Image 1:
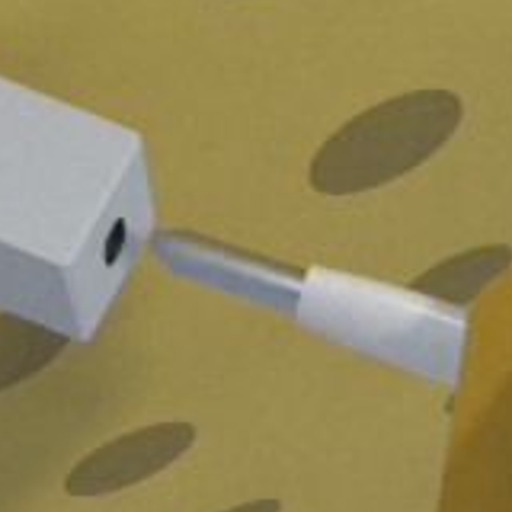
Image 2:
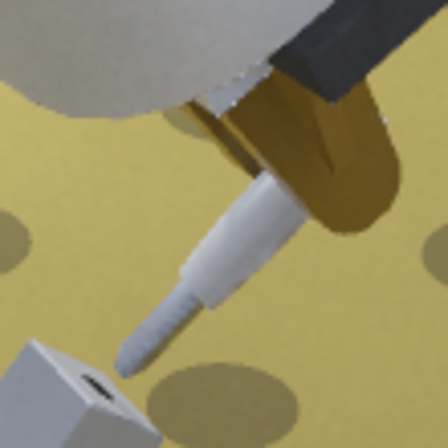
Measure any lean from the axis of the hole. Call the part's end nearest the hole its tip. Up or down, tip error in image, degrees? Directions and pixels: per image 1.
Down 3.4°

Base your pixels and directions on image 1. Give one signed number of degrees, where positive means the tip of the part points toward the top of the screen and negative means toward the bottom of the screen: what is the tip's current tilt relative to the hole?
-3.4

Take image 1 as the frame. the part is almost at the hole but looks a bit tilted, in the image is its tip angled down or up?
its tip is angled down.

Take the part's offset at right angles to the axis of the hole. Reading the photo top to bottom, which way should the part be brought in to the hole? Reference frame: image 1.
Toward the bottom

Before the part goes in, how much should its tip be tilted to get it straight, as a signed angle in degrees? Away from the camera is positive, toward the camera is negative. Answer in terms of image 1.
+6.9°

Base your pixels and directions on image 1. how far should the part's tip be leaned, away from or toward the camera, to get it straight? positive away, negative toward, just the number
+6.9°

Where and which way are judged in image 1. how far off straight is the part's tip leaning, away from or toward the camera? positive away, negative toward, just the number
-6.9°
